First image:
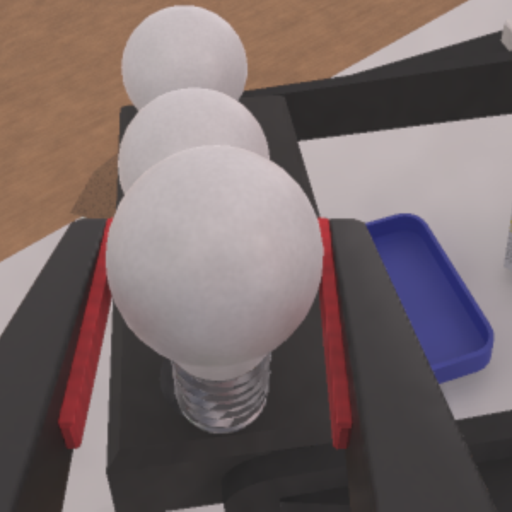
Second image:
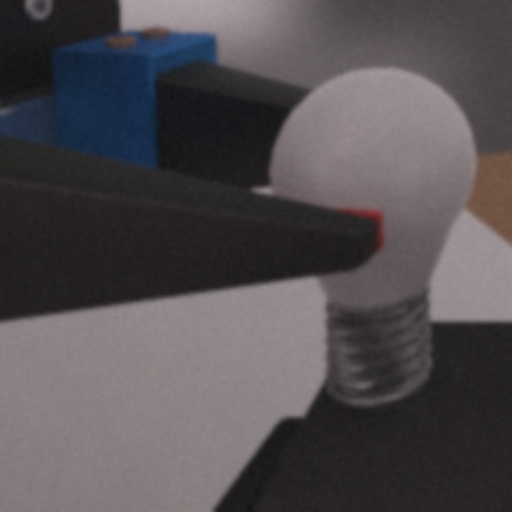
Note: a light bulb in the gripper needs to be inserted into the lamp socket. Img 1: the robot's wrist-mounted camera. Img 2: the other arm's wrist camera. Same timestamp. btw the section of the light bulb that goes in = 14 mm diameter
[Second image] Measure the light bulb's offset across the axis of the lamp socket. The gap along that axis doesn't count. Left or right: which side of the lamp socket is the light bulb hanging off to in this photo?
left
